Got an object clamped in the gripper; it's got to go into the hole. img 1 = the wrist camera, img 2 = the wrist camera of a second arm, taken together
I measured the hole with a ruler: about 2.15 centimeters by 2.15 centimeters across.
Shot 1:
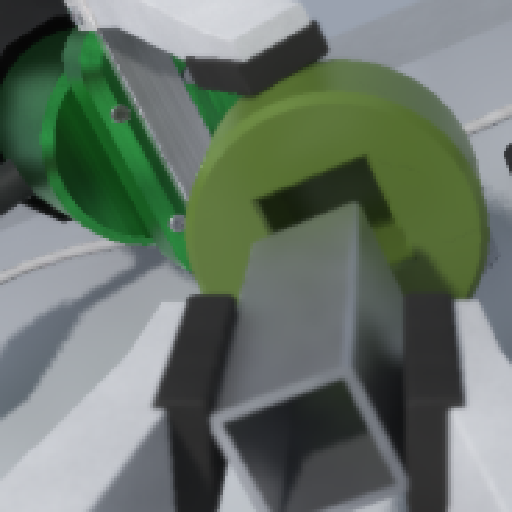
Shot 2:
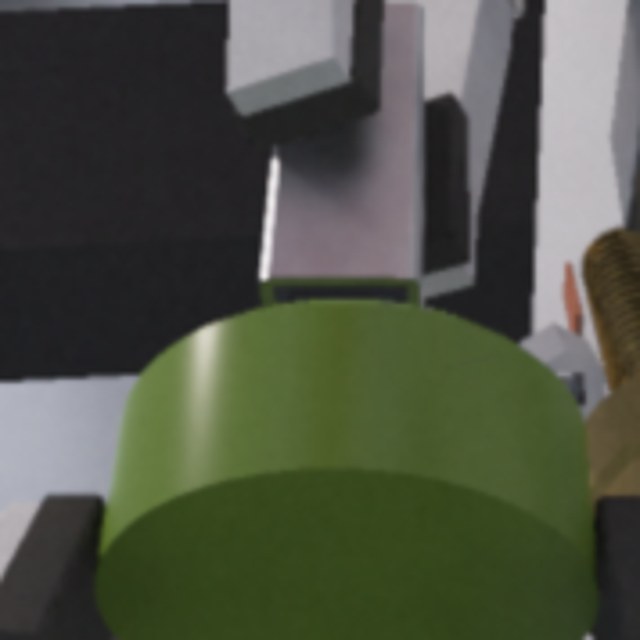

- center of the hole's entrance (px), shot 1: (335, 231)
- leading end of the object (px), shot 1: (327, 272)
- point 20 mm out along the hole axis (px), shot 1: (330, 280)
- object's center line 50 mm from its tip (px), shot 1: (311, 442)
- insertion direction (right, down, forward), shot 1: [0.02, -0.34, 0.94]
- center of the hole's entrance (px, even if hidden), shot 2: (339, 442)
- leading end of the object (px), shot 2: (343, 328)
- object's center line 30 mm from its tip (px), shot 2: (352, 162)
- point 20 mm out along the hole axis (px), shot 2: (346, 314)
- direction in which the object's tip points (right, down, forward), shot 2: [-0.01, 0.77, -0.64]
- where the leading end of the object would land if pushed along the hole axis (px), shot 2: (337, 439)
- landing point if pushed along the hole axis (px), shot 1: (331, 231)
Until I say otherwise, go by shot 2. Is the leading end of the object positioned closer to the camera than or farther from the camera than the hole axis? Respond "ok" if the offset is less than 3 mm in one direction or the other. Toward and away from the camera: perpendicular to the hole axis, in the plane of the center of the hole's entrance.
ok
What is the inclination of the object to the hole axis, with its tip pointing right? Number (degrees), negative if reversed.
0
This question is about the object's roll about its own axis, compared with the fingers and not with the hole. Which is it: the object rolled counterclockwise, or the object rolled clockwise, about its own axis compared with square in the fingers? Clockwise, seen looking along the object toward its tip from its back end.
counterclockwise
